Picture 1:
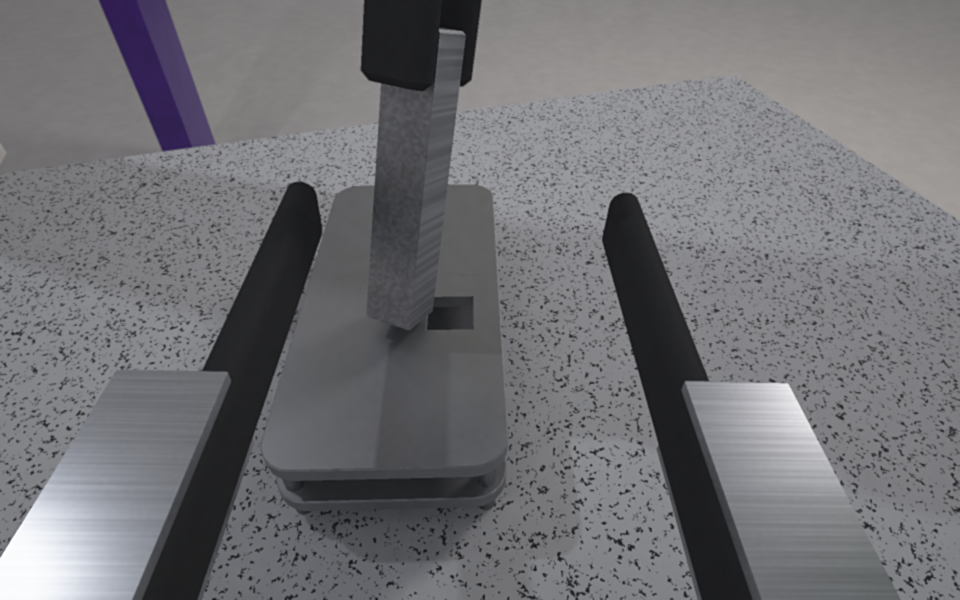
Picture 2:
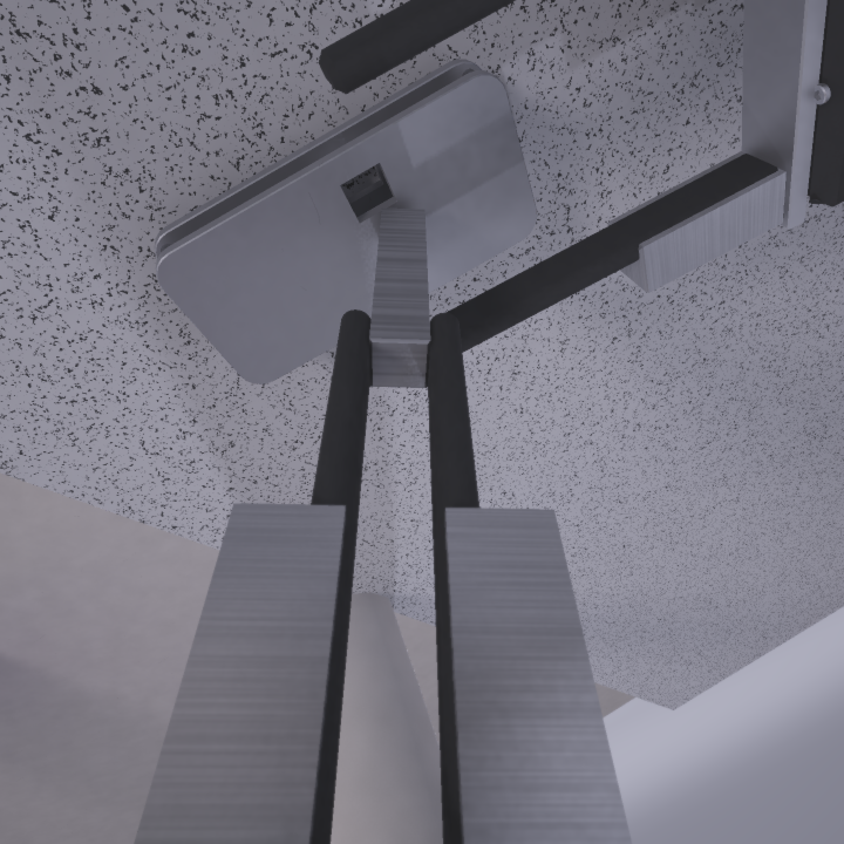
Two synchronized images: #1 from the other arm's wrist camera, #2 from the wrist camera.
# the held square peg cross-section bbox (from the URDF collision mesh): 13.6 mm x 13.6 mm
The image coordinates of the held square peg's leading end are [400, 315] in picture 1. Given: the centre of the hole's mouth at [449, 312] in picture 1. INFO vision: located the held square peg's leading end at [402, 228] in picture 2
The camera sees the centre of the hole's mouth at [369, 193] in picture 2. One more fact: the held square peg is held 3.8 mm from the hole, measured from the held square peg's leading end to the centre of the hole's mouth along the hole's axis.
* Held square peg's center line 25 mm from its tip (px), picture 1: [407, 232]
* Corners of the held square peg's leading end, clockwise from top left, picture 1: [369, 317], [392, 301], [429, 313], [408, 330]
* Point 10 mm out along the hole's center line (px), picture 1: [448, 287]
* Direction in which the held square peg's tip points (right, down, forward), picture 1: [-0.15, 0.89, 0.43]
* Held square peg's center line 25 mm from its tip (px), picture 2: [401, 264]
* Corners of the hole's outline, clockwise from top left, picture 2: [339, 185], [379, 162], [397, 201], [359, 223]
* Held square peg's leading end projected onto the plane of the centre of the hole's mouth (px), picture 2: [399, 223]
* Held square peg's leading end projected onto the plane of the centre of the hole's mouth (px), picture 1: [401, 324]
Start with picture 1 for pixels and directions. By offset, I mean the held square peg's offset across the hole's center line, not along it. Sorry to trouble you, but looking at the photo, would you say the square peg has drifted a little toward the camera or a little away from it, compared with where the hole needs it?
toward
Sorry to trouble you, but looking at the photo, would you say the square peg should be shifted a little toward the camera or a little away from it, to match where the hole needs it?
away
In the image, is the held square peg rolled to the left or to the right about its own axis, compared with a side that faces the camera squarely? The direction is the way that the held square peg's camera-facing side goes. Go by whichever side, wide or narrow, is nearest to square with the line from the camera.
Left
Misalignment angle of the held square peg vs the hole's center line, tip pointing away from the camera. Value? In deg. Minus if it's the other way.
-16
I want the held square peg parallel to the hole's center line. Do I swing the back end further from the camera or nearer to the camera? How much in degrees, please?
16° nearer
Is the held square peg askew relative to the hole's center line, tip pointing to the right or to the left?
Left
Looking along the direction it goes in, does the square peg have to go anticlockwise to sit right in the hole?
Yes
